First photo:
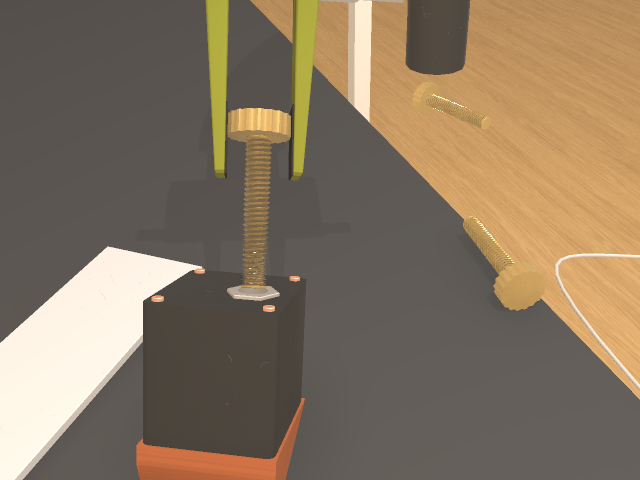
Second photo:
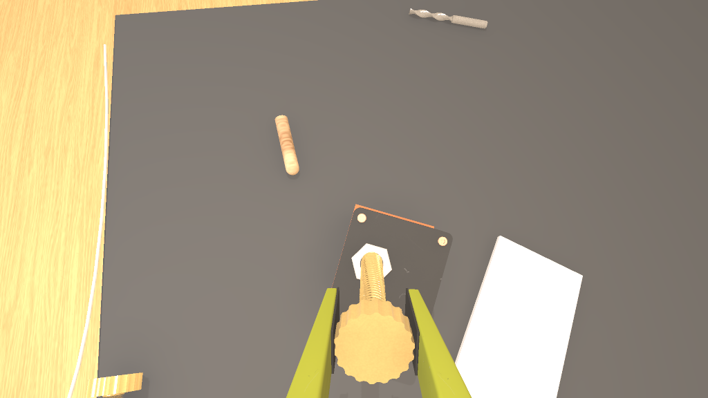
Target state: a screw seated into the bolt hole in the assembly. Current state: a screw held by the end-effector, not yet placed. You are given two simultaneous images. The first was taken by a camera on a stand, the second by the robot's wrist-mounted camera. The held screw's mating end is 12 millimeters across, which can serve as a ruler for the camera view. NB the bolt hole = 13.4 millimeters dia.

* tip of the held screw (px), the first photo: (253, 288)
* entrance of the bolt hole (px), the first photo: (253, 290)
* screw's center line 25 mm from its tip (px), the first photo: (255, 232)
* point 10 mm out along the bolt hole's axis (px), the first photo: (253, 268)
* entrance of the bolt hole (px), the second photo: (371, 264)
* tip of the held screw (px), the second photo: (371, 261)
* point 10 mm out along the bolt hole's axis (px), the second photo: (372, 267)
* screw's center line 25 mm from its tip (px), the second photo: (372, 281)
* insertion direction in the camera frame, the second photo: [0.02, 0.02, 1.00]
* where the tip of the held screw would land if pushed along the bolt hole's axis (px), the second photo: (371, 260)
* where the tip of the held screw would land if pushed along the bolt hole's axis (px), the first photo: (253, 291)

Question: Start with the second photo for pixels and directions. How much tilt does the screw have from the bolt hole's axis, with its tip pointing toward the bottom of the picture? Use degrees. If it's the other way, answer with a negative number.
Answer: -14.4

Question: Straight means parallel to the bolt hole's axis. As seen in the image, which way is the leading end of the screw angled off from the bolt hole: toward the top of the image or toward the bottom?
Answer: top

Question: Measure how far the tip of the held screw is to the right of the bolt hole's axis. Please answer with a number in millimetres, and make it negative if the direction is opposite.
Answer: 0

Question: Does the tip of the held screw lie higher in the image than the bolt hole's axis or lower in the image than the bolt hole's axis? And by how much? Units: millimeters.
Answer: 2 mm higher

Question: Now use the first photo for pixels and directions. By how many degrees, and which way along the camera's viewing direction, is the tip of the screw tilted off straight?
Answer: 14.4° toward the camera
